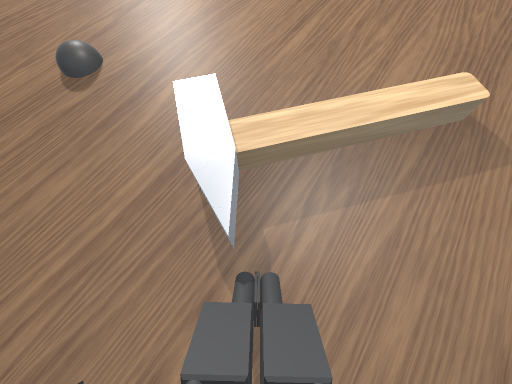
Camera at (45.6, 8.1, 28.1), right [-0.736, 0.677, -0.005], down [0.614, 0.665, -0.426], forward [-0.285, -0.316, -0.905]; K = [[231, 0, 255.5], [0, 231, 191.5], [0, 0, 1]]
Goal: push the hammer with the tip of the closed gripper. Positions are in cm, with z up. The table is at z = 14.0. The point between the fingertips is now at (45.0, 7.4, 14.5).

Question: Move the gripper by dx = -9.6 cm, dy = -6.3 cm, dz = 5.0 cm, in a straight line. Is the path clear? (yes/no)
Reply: yes

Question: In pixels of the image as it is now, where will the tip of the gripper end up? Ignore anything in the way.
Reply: (307, 61)

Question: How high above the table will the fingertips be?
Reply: 5.5 cm
